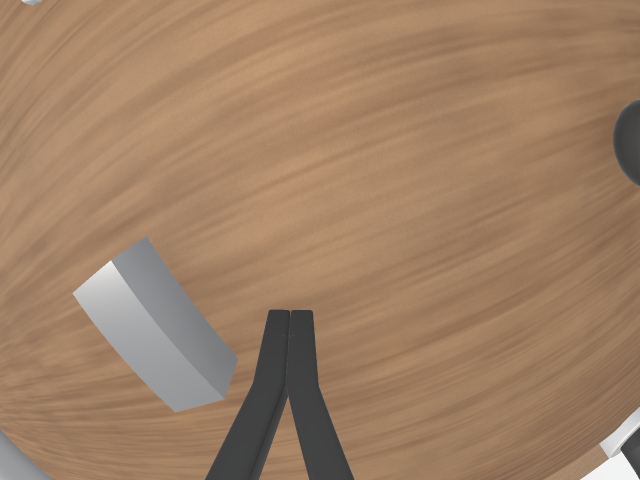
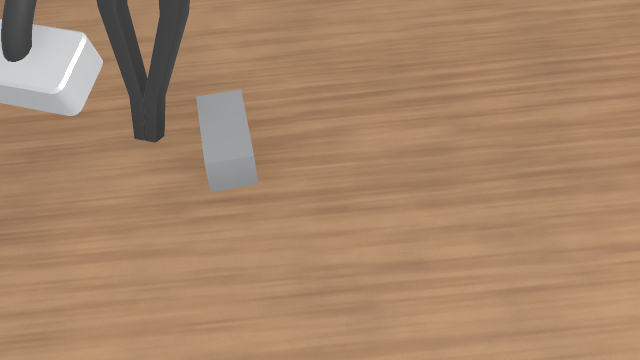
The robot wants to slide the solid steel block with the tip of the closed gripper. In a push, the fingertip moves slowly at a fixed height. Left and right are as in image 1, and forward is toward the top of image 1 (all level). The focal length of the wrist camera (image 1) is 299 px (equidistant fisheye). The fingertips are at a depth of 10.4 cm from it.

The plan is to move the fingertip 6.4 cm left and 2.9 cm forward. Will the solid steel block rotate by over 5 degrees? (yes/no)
yes
